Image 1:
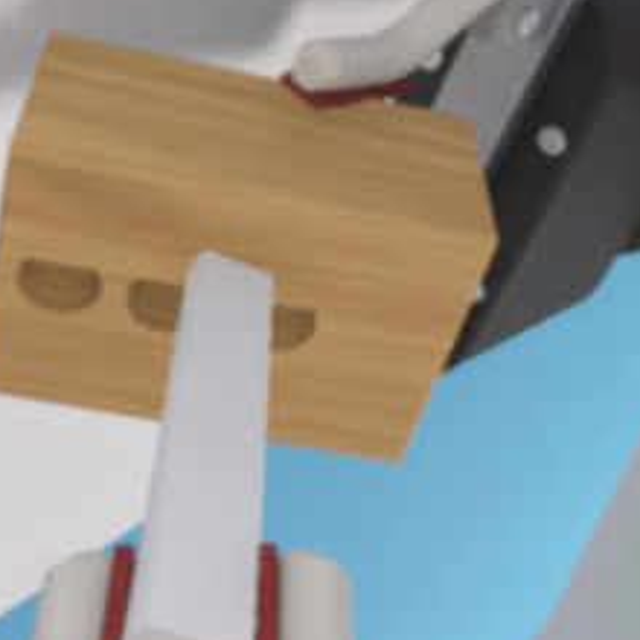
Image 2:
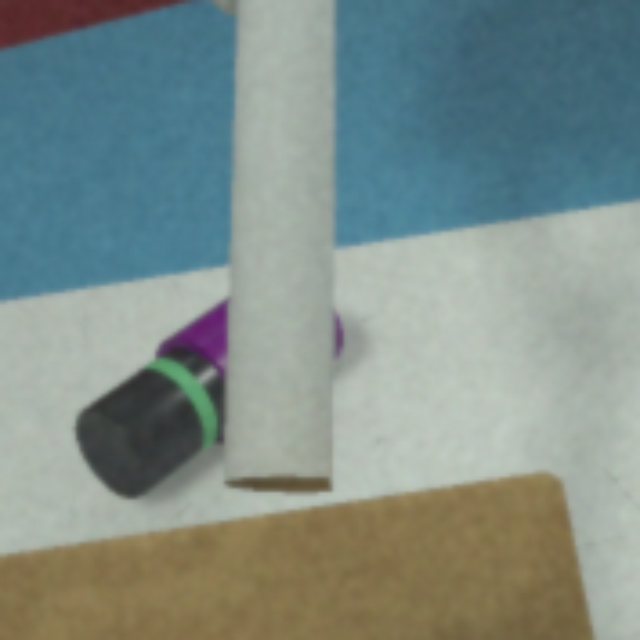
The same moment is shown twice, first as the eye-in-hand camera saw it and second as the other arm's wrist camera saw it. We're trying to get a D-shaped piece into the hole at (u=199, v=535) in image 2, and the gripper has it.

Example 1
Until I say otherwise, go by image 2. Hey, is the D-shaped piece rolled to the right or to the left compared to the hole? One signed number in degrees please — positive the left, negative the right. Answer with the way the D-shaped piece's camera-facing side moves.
10
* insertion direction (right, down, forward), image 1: [0.01, -0.51, 0.86]
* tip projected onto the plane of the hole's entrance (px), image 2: (297, 523)
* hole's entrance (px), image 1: (274, 321)
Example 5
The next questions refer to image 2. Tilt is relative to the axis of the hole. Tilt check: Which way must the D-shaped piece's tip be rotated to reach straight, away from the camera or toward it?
The tip must be rotated 4° away from the camera.
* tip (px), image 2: (291, 484)
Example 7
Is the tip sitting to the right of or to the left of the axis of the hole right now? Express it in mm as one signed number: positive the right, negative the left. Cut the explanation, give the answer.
8
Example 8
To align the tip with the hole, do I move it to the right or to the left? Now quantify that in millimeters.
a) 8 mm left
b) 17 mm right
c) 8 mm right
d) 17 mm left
a
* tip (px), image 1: (229, 281)
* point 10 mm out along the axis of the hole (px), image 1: (272, 378)
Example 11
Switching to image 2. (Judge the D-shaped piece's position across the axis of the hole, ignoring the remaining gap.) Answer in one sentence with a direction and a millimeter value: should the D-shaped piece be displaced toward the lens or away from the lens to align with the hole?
It should be displaced 9 mm toward the lens.
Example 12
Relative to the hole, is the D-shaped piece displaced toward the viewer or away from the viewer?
Away from the viewer
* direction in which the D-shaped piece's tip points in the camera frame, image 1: [0.01, -0.35, 0.94]
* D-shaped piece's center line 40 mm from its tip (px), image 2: (298, 34)
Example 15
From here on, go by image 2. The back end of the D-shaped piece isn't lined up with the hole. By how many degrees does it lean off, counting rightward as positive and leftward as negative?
+10°
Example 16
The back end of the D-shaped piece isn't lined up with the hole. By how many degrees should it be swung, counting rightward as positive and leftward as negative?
-10°
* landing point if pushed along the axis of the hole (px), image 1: (230, 265)
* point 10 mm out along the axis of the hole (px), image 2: (181, 402)
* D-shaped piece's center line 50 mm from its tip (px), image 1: (195, 588)
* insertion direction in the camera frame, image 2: [0.15, 0.95, -0.27]
